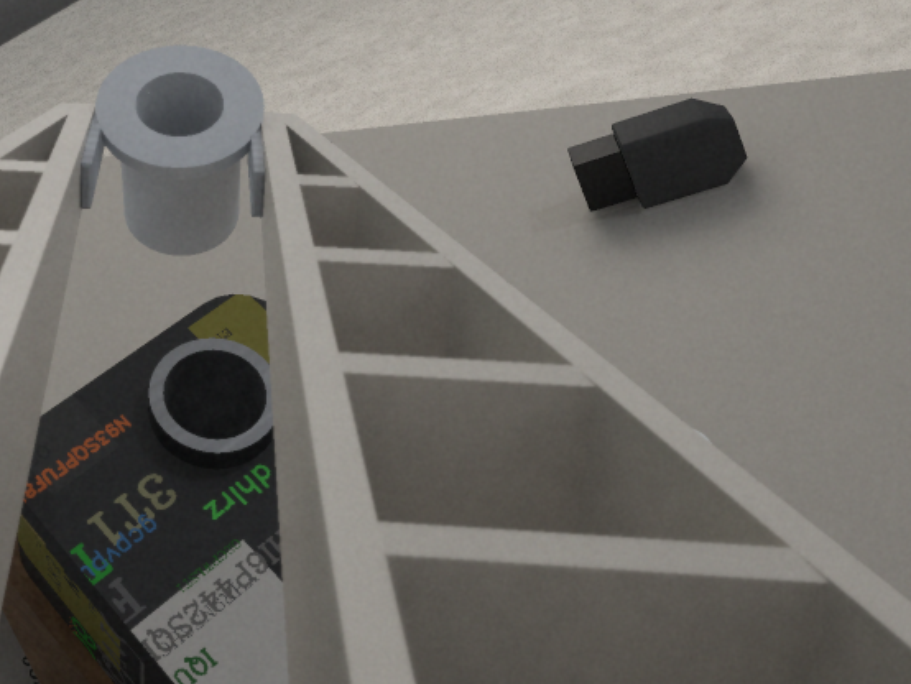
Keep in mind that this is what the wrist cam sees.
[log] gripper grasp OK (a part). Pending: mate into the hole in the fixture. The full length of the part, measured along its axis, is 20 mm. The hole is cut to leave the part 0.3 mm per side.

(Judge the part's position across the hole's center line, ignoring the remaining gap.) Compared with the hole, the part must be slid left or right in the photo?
Right

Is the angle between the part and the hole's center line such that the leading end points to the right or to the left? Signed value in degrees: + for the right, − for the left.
2.1

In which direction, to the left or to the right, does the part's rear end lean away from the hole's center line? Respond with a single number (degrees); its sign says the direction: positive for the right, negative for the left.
-2.1

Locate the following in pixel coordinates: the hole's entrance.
(214, 393)

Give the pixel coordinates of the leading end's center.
(181, 209)

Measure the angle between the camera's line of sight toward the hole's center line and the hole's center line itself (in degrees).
32.4 deg

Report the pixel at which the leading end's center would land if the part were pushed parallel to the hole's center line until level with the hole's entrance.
(174, 386)
